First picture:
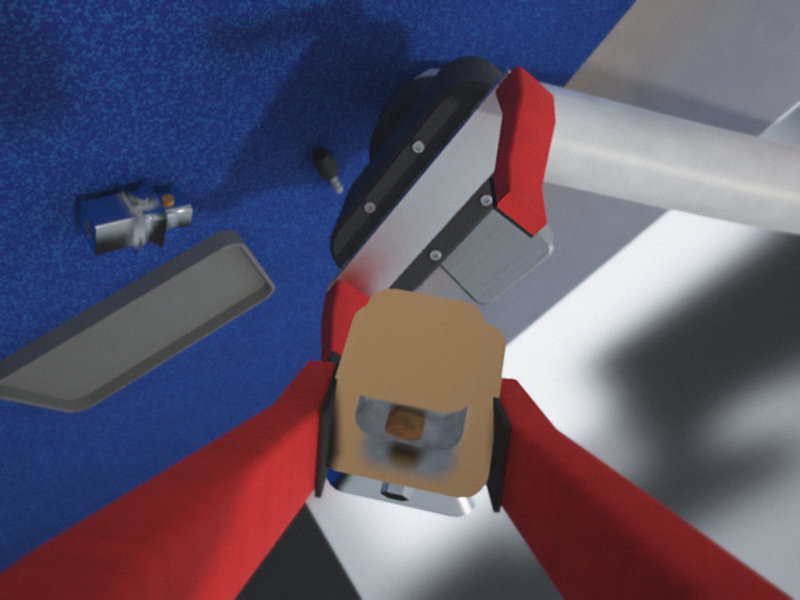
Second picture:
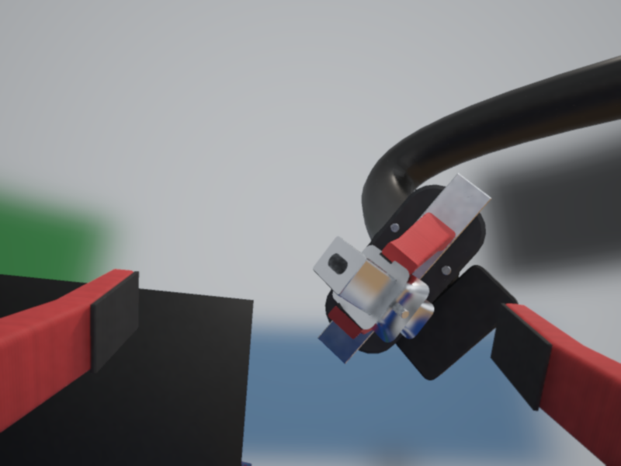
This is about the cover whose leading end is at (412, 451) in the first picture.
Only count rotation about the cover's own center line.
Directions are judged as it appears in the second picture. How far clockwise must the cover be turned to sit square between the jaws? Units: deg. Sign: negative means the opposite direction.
8
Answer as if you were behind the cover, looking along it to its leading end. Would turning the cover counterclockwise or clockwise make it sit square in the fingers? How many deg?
8 degrees counterclockwise
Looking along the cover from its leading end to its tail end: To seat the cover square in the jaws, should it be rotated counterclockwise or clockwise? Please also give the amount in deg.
8 degrees clockwise
